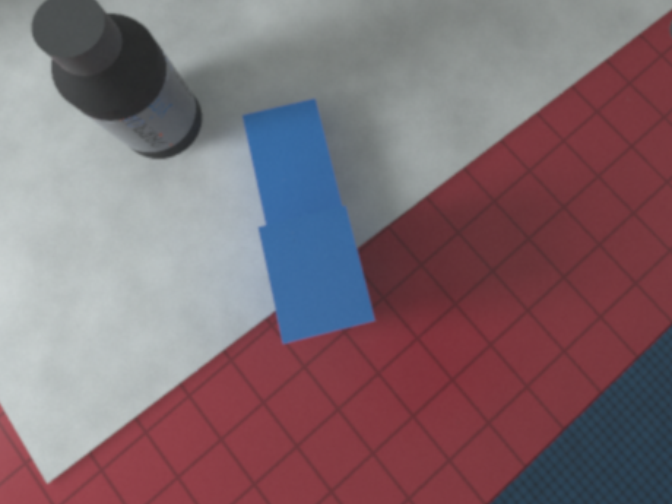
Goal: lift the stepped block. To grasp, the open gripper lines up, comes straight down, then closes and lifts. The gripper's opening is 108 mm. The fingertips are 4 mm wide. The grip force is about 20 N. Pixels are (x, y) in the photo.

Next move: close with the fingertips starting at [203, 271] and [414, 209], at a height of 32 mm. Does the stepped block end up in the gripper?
Yes.
